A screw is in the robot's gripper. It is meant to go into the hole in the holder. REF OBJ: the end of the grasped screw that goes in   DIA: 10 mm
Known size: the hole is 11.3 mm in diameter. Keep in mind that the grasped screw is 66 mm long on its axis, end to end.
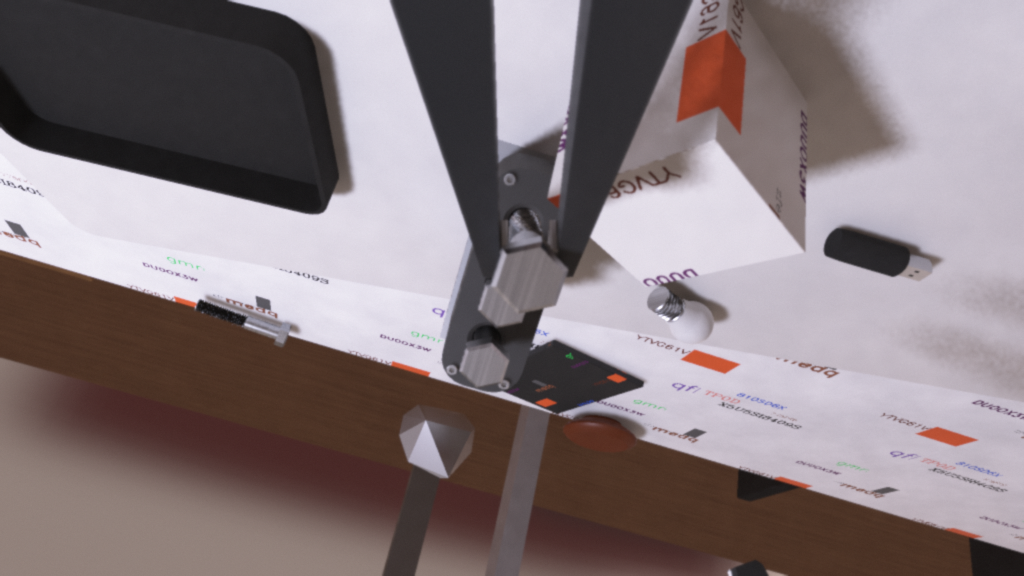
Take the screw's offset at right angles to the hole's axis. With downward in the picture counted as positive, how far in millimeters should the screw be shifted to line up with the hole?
+6.8 mm
